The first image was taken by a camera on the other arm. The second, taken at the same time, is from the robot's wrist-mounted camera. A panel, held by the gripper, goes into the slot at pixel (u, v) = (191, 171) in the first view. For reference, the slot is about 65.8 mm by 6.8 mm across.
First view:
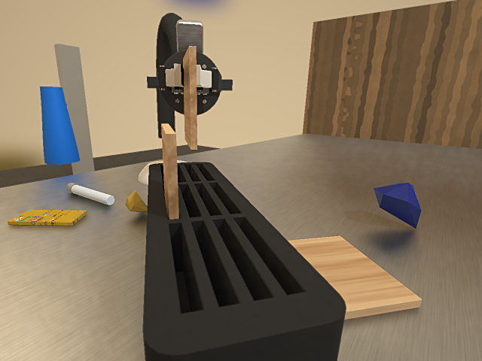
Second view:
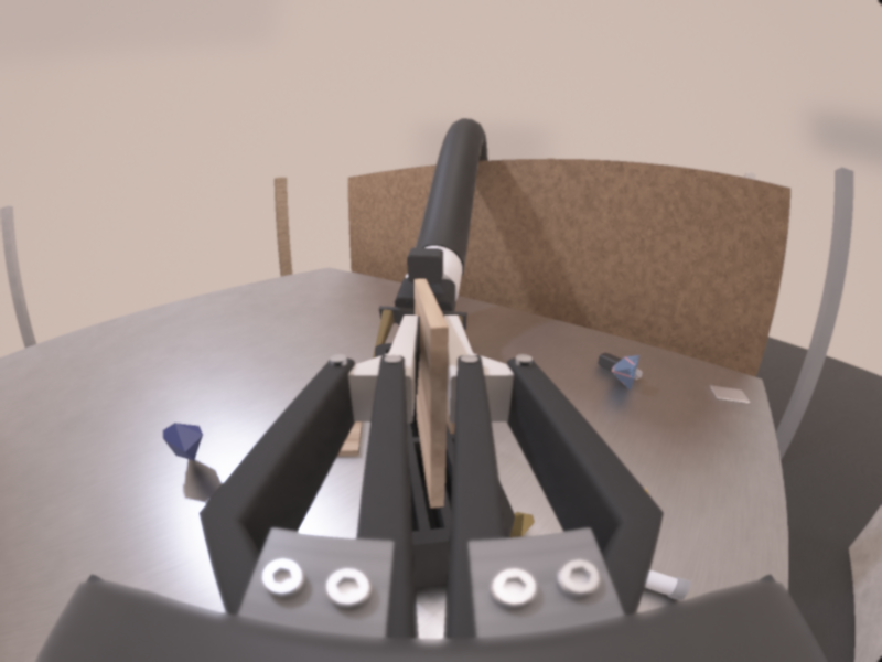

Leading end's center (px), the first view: [190, 144]
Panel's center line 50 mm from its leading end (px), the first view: [189, 85]
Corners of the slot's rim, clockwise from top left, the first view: [183, 164], [190, 163], [201, 181], [192, 181]
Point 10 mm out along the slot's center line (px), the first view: [191, 160]
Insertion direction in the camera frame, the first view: [-0.02, 0.96, 0.29]
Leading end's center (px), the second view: [428, 455]
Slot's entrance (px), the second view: [427, 479]
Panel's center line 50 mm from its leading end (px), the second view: [427, 359]
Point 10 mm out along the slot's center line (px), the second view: [427, 466]
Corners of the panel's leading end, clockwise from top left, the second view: [417, 417], [426, 416], [443, 506], [430, 507]
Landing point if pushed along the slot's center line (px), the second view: [428, 489]
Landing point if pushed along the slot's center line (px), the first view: [190, 169]
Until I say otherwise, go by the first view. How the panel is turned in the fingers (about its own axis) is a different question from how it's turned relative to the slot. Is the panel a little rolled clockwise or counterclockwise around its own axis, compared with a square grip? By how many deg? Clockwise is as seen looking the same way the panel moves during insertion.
Counterclockwise, 7°
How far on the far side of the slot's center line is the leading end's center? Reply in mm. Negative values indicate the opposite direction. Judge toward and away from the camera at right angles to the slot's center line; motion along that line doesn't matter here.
8
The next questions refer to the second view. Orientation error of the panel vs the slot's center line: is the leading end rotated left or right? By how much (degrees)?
0°
